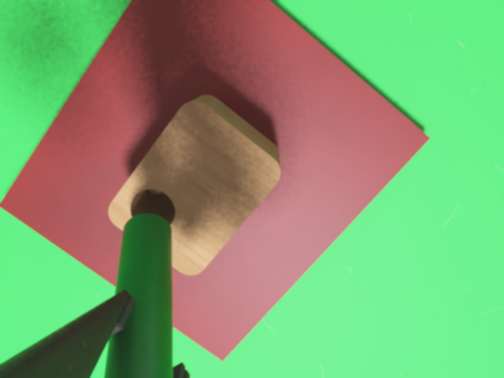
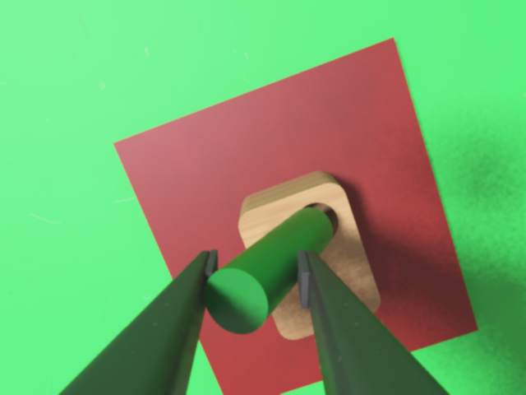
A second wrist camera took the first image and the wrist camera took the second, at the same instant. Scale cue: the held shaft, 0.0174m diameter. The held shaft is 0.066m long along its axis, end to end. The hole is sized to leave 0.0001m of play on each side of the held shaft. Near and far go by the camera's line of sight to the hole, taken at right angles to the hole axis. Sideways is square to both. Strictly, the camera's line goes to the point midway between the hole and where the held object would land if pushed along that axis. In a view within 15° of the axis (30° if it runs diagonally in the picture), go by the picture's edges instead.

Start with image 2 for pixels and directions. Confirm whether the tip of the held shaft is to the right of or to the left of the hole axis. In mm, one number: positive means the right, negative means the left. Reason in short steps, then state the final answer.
Leading end at (310, 229), hole at (316, 223)
Gap along the axis ≈ 12.3 mm
Pushed straight in, it lands at (307, 221)
Its miss has a component of 8.2 px to the left
Scale that way ≈ 2.48 px/mm
Offset = 8.2 / 2.48 = 3.3 mm
Final answer: -3.3
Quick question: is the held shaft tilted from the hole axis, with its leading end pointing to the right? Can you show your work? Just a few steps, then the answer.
Leading end at (310, 229)
50 mm back along its center line: (259, 278)
If it were straight, that would be at (328, 283)
The difference has a component of 63.1 px to the left
At about 3.62 px/mm, that's 63.1 / 3.62 = 17.4 mm
Its back end leans asin(17.4 / 50) = 20° that way, so its leading end points to the right
Final answer: yes
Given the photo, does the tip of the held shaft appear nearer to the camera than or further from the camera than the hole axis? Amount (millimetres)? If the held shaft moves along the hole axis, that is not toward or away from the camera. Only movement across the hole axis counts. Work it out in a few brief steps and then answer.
Image 2: leading end at (310, 229), hole at (316, 223)
Image 1: leading end at (147, 232), hole at (152, 210)
Let g be the gap along the axis, d the offset away from image 2's camera, and s the offset to the right in image 2
s ≈ -3.3 mm
In image 2 it looks 1.2 mm out along the axis: 0.3 g + 0.95 d + 0.03 s = 1.2
In image 1 it looks 7.2 mm out along the axis: 0.41 g - 0.91 d + 0.04 s = 7.2
Solving: g = 12.3 mm, d = -2.5 mm
Final answer: nearer, 2.5 mm
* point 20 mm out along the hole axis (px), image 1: (137, 229)
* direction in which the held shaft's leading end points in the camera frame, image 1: [-0.15, -0.57, 0.81]
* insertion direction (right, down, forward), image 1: [0.05, -0.28, 0.96]
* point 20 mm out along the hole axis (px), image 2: (323, 238)
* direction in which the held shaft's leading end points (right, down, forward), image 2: [0.37, -0.20, 0.90]
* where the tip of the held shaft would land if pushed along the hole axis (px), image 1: (156, 220)
